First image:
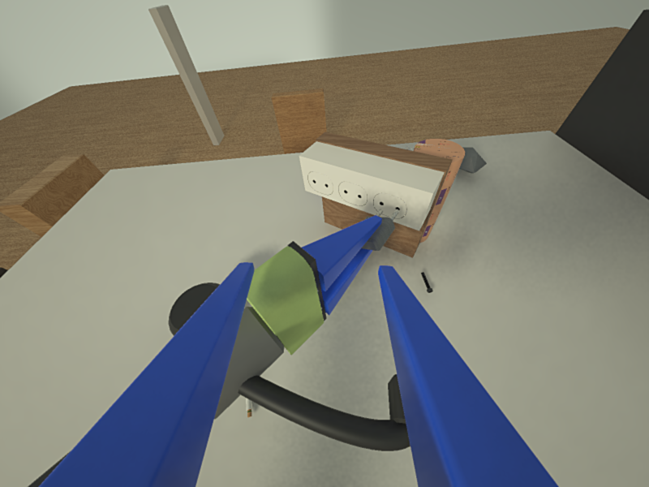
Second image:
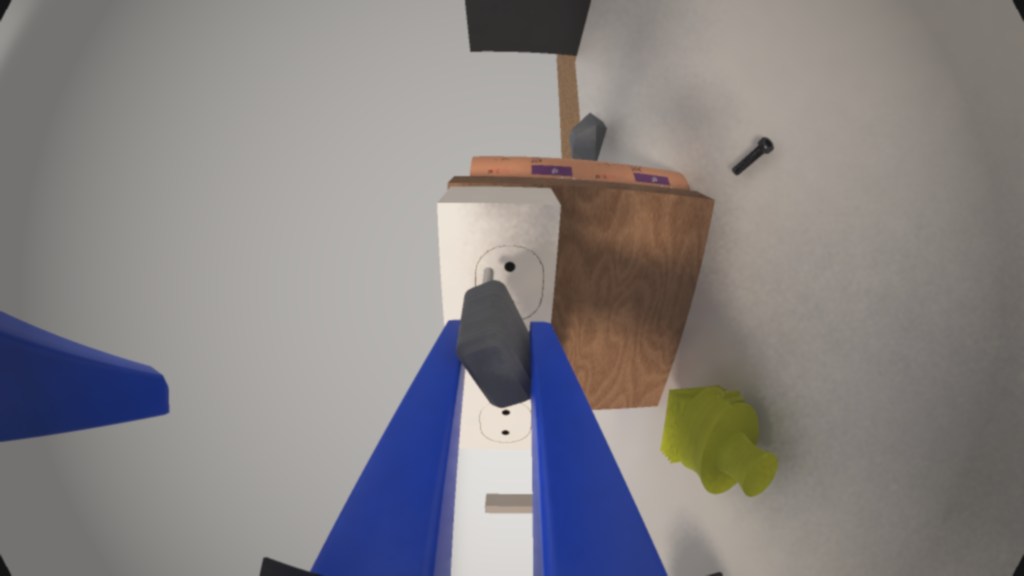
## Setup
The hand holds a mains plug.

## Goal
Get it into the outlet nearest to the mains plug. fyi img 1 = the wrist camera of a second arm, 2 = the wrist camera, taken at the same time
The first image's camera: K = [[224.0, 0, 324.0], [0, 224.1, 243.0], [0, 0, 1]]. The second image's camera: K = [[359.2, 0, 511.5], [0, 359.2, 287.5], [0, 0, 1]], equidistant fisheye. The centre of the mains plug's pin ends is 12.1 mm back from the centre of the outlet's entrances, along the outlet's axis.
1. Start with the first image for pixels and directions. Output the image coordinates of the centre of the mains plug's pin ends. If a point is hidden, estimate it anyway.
(389, 210)
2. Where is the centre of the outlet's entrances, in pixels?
(389, 206)
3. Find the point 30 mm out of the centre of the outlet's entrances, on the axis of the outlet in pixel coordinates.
(378, 223)
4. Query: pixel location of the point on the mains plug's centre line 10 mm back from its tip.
(385, 216)
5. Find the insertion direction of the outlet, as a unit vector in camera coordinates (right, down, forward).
[0.54, -0.68, 0.49]
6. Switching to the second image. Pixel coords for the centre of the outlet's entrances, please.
(509, 285)
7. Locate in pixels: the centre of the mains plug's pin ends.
(497, 289)
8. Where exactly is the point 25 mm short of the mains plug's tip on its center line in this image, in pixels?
(497, 323)
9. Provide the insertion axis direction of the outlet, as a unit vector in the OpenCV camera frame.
[-0.01, -0.45, 0.89]
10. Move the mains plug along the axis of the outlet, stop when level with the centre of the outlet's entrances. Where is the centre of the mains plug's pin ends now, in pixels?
(498, 277)
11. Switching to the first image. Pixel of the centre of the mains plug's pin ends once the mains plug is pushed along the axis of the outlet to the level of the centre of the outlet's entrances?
(393, 203)
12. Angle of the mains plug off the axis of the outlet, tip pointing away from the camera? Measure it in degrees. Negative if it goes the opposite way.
-2
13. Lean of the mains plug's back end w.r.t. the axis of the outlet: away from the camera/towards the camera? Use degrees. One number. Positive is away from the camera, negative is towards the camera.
2
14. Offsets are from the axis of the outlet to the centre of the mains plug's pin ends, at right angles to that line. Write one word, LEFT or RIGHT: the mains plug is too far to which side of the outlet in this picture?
RIGHT
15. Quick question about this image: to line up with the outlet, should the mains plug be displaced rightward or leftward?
It should be displaced leftward.
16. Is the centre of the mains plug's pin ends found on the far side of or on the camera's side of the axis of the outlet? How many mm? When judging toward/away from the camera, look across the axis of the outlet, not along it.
camera's side, 6.1 mm
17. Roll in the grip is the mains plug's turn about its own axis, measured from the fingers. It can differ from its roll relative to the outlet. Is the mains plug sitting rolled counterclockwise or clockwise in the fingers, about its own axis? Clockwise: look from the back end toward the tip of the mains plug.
counterclockwise
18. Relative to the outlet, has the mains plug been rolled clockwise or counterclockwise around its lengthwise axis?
counterclockwise
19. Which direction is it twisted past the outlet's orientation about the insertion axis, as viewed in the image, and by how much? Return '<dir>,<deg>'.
counterclockwise,25
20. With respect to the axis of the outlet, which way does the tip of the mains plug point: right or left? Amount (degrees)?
right, 3°
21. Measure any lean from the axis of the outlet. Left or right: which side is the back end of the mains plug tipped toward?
Left
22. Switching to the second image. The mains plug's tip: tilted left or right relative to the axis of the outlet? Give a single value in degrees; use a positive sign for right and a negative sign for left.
-1
